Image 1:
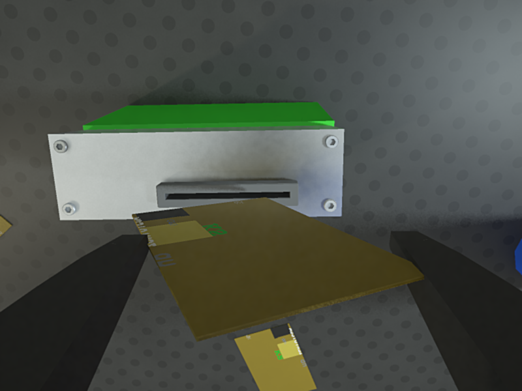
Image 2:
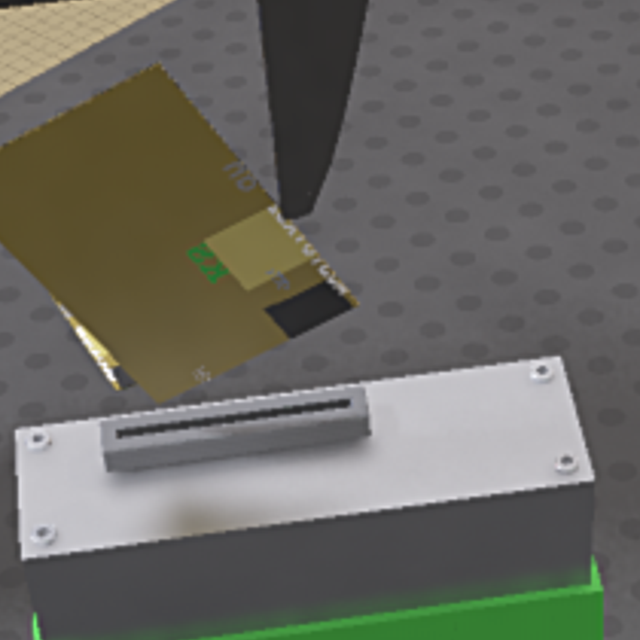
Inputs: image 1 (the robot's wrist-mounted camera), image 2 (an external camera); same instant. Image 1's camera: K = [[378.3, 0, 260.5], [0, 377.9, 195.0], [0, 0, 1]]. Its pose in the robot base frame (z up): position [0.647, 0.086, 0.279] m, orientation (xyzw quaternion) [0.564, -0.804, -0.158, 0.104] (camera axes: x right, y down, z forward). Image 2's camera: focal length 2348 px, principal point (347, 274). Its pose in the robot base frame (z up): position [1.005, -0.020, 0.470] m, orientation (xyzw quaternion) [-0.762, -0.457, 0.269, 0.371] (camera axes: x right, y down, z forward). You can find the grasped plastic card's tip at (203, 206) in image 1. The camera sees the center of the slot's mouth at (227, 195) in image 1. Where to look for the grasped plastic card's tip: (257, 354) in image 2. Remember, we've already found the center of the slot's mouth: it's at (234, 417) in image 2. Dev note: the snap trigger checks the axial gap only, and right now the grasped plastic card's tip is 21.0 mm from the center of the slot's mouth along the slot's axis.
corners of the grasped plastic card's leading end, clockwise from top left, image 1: (135, 213), (262, 197), (262, 199), (135, 215)
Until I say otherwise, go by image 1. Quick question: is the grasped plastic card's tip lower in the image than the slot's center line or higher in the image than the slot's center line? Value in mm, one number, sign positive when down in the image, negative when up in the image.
-0.7
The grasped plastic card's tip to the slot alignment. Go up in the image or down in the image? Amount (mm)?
down, 0.7 mm
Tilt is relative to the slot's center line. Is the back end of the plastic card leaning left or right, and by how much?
Right, 26.0°
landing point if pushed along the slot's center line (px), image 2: (264, 416)
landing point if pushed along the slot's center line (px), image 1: (211, 194)
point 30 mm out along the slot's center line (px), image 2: (223, 329)
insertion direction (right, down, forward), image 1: [0.01, -0.22, 0.97]
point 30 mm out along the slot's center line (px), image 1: (219, 214)
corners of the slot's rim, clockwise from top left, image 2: (116, 429), (350, 397), (352, 406), (117, 438)
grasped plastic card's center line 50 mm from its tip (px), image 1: (256, 244)
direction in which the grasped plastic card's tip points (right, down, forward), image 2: [0.48, 0.58, 0.66]
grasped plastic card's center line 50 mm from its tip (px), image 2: (141, 225)
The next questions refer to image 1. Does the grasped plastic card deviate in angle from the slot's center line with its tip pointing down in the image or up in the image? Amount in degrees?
down, 0.8°
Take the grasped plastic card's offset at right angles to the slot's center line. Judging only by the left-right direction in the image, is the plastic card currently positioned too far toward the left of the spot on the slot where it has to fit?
Yes
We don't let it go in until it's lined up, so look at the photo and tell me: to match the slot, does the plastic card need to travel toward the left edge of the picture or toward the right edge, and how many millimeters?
Toward the right edge, 7.2 mm
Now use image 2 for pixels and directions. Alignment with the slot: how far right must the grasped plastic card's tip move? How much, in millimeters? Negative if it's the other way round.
-7.2
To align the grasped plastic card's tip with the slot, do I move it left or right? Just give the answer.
left
